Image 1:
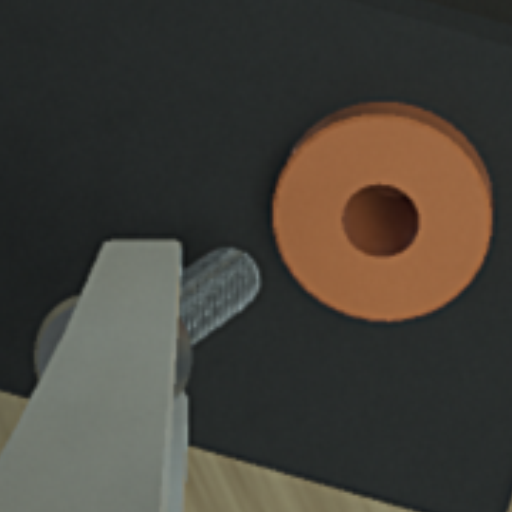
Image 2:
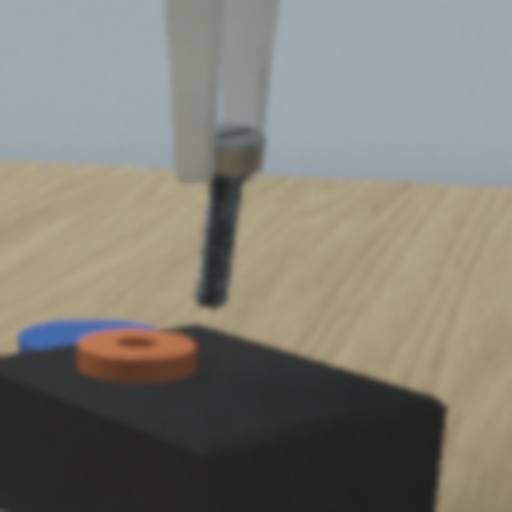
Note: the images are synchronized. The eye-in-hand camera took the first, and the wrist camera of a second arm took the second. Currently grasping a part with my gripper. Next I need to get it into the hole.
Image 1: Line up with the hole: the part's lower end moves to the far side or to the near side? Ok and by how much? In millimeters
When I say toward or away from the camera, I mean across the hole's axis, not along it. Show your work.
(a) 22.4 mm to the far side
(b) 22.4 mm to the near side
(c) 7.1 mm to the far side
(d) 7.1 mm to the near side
Image 1: leading end at (230, 277), hole at (380, 221)
Image 2: leading end at (210, 302), hole at (136, 342)
Let g be the gap along the axis, d the offset away from image 1's camera, and s the offset to the right in image 1
s ≈ -11.4 mm
In image 1 it looks 8.7 mm out along the axis: 0.35 g + 0.93 d + 0.09 s = 8.7
In image 2 it looks 7.3 mm out along the axis: 0.97 g + 0.14 d + 0.2 s = 7.3
Solving: g = 8.8 mm, d = 7.1 mm
Answer: d
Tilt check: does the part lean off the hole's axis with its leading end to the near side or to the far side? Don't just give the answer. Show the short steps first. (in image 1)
Leading end at (230, 277)
10 mm back along its center line: (192, 303)
If it were straight, that would be at (211, 320)
The difference has a component of 8.0 px to the near side
At about 10.39 px/mm, that's 8.0 / 10.39 = 0.8 mm
Its back end leans asin(0.8 / 10) = 5° that way, so its leading end points to the far side
Answer: far side
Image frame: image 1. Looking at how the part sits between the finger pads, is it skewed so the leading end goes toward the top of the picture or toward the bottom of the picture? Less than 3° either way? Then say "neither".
down
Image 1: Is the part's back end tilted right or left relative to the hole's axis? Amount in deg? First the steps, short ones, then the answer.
Leading end at (230, 277)
10 mm back along its center line: (192, 303)
If it were straight, that would be at (211, 320)
The difference has a component of 23.1 px left
At about 11.46 px/mm, that's 23.1 / 11.46 = 2.0 mm
Its back end leans asin(2.0 / 10) = 12° that way, so its leading end points right
Answer: 12° left
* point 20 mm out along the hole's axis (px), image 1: (359, 300)
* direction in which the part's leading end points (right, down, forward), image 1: [0.27, -0.19, 0.94]
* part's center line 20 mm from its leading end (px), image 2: (224, 193)
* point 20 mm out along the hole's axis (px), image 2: (142, 231)
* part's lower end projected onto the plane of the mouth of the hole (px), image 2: (207, 352)
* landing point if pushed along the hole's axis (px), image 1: (246, 243)
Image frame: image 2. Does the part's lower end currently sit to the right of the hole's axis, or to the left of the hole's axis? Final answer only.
right
